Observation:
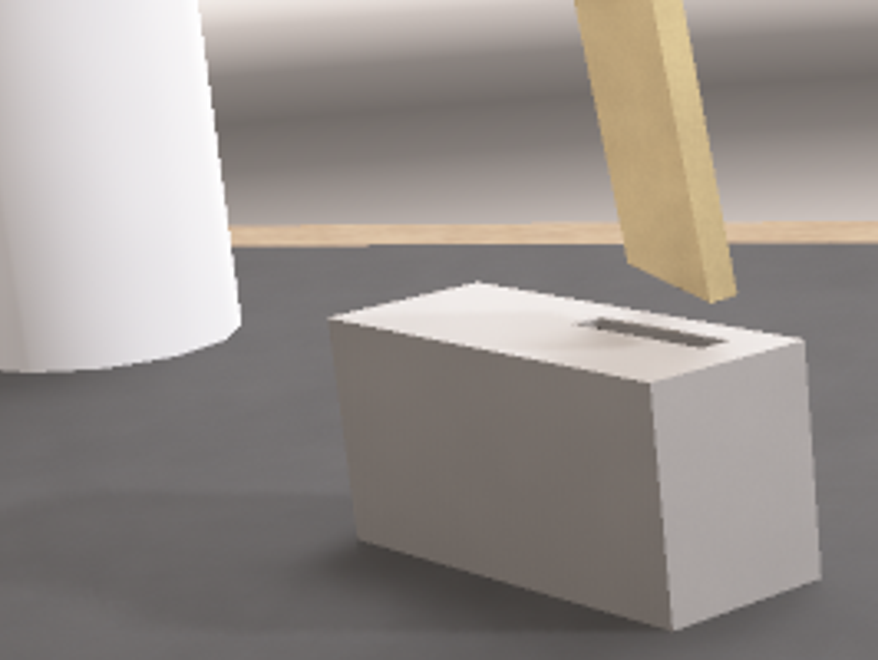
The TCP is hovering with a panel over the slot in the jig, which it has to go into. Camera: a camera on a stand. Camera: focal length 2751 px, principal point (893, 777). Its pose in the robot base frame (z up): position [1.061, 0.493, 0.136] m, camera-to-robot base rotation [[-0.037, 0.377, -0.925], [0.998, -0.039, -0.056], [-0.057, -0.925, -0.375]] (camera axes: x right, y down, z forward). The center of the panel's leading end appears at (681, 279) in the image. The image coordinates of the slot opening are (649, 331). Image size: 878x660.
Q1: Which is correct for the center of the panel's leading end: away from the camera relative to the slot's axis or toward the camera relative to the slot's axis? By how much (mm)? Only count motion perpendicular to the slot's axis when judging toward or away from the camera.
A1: Unclear from this view: probably between 2 mm toward and 8 mm away. A closer look or another angle would help.

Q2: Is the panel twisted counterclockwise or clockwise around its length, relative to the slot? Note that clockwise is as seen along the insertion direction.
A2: clockwise

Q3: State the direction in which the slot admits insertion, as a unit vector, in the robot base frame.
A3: [0.00, 0.00, -1.00]

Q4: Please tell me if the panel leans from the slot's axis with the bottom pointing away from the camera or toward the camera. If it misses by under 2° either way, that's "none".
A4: away

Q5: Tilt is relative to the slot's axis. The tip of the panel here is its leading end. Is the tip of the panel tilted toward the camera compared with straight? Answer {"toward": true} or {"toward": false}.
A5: {"toward": false}

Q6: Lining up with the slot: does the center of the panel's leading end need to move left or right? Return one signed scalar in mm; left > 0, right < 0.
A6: 6

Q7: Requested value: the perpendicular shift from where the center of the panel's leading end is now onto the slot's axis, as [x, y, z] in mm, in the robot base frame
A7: [1.9, -5.7, 0.0]

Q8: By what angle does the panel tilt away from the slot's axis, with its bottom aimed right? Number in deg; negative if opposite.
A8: 6

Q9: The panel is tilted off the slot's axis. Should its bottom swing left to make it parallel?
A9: yes

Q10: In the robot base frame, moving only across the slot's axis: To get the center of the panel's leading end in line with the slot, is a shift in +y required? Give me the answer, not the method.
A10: no

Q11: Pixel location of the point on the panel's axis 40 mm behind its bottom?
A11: (632, 29)

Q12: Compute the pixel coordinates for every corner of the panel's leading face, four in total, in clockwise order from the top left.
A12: (628, 264), (653, 256), (737, 295), (710, 304)

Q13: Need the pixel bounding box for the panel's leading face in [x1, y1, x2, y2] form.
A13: [628, 256, 737, 304]

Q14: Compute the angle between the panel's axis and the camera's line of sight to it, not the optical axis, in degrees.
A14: 73°

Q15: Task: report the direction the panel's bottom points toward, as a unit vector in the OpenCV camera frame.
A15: [0.15, 0.87, 0.47]

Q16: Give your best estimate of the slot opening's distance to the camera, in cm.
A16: 44.7 cm

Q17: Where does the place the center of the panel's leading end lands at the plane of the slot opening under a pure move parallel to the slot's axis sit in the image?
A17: (685, 327)

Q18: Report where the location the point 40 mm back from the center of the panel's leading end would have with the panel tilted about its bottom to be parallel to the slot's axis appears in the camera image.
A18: (659, 21)
